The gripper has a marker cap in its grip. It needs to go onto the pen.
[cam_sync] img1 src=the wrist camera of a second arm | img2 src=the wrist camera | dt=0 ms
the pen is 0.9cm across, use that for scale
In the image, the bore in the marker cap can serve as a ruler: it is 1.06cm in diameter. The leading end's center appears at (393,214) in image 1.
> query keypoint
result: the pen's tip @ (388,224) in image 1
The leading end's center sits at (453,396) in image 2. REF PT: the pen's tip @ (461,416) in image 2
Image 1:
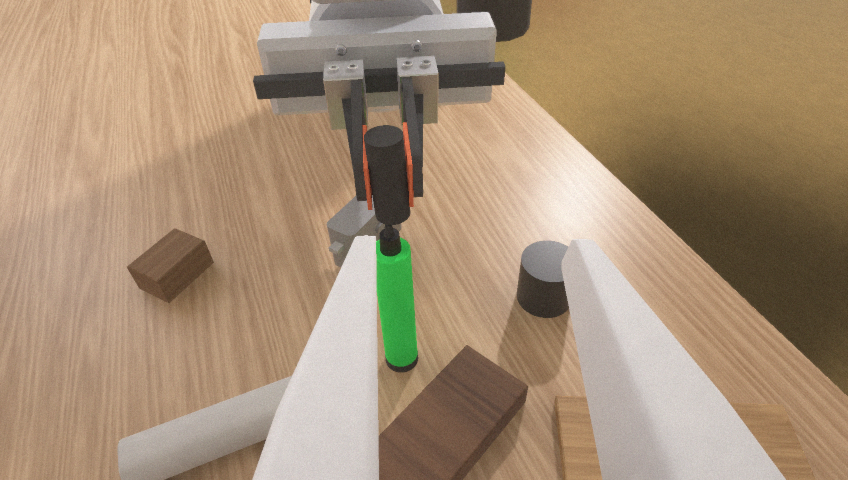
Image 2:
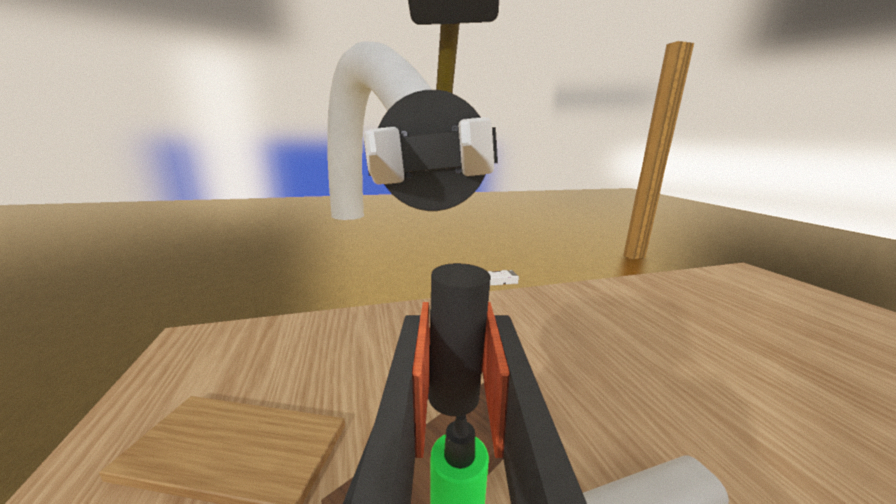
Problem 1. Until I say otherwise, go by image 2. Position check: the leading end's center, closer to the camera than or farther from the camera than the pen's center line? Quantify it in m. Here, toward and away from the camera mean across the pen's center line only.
0.0006 m farther
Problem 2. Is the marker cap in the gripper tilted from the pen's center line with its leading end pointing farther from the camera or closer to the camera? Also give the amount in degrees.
1° farther
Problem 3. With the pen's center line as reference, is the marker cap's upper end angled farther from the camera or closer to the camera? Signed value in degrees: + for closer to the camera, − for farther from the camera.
1
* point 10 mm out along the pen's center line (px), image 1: (386,205)
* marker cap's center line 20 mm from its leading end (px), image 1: (387,172)
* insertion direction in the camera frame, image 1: [0.03, 0.72, 0.70]
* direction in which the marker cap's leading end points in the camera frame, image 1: [0.05, 0.73, 0.68]
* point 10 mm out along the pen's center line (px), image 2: (462,386)
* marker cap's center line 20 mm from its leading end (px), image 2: (457,332)
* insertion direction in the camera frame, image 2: [-0.02, 0.94, 0.33]
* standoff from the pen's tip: 0.0059 m
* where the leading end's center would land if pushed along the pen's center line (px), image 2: (452,413)
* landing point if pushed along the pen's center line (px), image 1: (394,225)
